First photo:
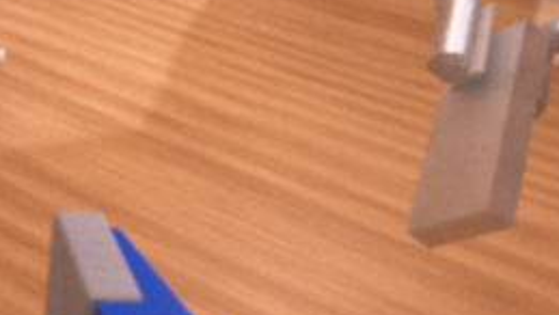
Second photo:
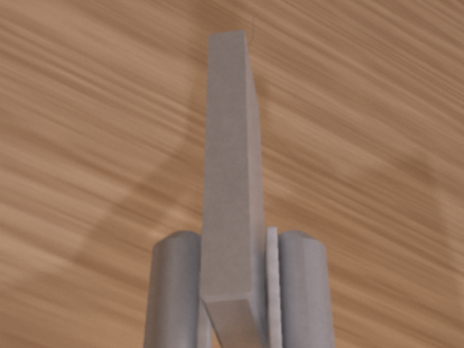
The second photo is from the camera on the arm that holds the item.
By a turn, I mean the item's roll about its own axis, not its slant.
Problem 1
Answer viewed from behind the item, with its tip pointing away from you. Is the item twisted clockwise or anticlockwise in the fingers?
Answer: Anticlockwise
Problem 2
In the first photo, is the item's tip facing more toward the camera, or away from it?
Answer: Toward
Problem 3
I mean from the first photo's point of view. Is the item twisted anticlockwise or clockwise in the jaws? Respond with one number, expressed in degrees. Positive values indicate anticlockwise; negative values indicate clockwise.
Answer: -9
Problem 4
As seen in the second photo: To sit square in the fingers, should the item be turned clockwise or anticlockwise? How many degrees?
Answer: 9° clockwise
